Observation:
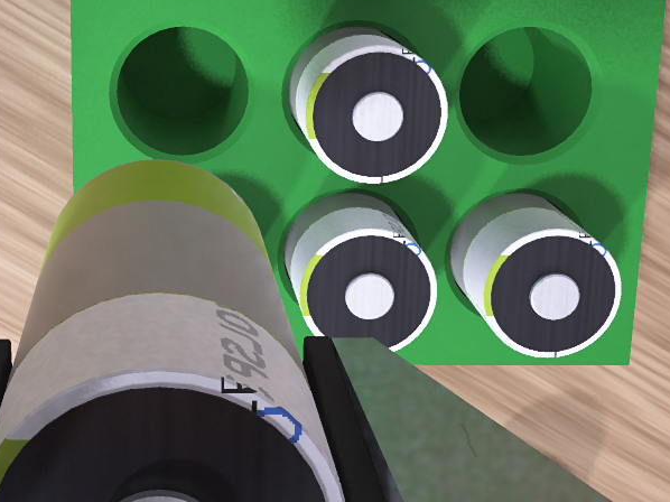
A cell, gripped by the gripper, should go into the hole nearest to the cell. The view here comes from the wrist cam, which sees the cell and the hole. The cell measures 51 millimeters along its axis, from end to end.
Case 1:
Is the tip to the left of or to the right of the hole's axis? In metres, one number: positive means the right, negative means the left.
-0.0057
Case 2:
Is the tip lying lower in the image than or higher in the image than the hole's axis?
Lower
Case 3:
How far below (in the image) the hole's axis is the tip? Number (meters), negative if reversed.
0.0031
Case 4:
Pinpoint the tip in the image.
[155, 263]
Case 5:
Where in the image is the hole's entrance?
[182, 93]
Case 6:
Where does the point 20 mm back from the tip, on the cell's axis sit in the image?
[156, 341]
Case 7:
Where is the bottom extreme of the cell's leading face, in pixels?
[155, 364]
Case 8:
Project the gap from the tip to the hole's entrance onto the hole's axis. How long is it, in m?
Hard to tell from nearly end-on: roughly 0.0670 to 0.0870 m. A look from the side would help.
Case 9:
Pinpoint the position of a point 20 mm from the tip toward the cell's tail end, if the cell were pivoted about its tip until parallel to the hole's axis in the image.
[156, 342]
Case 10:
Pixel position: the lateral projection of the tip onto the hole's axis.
[204, 238]
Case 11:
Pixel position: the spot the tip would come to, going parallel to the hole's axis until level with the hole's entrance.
[154, 108]
